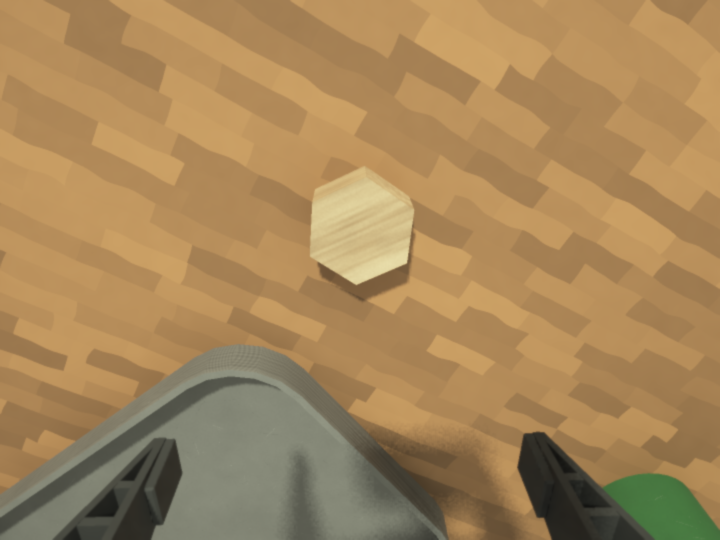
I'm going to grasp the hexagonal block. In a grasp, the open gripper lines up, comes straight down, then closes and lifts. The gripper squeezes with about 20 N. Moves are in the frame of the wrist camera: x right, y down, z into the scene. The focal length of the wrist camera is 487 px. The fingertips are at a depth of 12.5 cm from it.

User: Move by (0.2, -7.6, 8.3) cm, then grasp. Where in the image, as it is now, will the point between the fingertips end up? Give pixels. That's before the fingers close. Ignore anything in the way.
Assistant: (358, 200)

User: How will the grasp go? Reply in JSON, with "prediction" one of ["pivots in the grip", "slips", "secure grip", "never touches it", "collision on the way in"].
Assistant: {"prediction": "secure grip"}

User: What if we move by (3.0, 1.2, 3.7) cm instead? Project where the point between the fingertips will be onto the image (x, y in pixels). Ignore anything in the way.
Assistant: (444, 448)

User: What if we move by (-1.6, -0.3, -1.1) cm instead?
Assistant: (282, 457)

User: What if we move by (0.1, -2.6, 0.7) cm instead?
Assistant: (355, 345)

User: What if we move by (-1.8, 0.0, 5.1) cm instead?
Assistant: (304, 399)
